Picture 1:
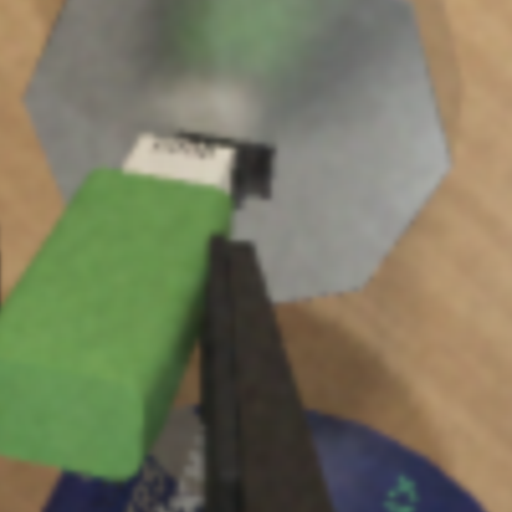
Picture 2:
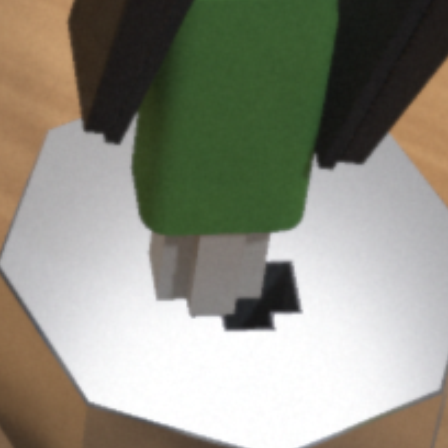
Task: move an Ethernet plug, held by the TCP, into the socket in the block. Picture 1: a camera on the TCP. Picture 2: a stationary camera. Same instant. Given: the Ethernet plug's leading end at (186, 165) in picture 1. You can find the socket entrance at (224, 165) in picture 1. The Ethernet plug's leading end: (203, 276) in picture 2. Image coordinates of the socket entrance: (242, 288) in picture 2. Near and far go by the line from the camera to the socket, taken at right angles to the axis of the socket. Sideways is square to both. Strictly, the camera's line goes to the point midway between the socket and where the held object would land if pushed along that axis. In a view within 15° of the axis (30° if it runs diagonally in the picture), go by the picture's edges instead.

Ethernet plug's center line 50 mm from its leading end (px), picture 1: (66, 396)
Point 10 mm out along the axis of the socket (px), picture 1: (207, 201)
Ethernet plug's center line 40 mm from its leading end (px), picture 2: (238, 42)
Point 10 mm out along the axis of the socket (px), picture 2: (250, 233)
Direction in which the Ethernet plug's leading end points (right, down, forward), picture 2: [0.02, 0.72, 0.70]
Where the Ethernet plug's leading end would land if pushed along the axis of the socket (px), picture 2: (202, 288)
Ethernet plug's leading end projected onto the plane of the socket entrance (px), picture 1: (190, 157)
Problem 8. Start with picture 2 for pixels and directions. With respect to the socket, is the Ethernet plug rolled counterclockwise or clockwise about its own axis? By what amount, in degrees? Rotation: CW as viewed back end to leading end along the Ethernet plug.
0°
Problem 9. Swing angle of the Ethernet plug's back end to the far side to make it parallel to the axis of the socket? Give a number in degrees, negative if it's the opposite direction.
0
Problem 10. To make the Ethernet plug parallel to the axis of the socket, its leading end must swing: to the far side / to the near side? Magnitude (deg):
0°
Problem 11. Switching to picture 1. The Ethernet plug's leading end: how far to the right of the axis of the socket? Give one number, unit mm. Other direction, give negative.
-4.3
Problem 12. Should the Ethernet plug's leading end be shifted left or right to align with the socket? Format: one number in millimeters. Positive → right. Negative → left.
+4.3
